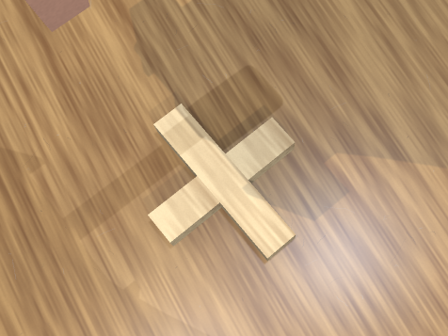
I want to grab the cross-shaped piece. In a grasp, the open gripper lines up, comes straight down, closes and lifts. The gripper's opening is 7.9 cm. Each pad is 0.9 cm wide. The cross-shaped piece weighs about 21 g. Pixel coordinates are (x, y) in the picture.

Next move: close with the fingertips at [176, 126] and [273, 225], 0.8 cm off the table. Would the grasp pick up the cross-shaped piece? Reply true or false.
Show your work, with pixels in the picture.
Way in: a finger hits the cross-shaped piece at [176, 114].
Answer: false
